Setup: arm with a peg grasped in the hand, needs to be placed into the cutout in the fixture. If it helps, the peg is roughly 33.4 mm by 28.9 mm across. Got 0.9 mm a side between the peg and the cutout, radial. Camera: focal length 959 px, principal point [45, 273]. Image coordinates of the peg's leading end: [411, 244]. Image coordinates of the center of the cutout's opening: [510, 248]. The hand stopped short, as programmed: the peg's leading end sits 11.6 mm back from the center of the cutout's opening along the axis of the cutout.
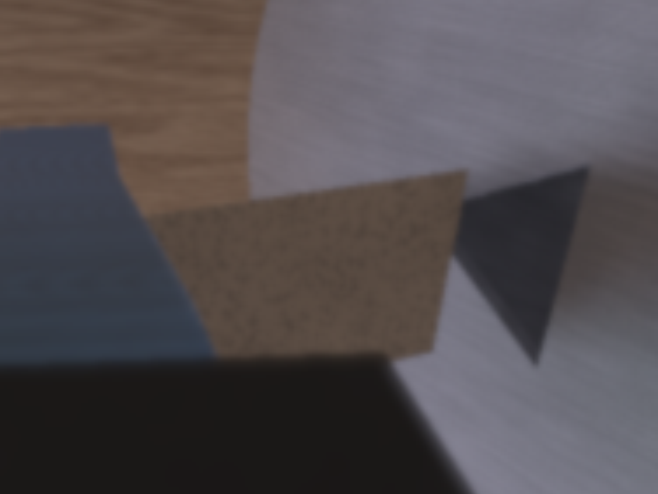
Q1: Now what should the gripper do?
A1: Shift the peg 3.3 mm toward the bottom of the picture and 10.4 mm to the near side. Then slide it straight in.
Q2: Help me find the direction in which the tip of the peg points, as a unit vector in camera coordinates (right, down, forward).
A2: [0.91, -0.15, 0.39]
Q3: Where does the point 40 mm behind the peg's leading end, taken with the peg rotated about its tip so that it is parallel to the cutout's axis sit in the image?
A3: [223, 272]
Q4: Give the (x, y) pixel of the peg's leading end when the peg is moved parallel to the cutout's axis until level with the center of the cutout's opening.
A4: [459, 237]
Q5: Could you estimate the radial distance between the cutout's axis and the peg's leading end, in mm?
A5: 10.9 mm
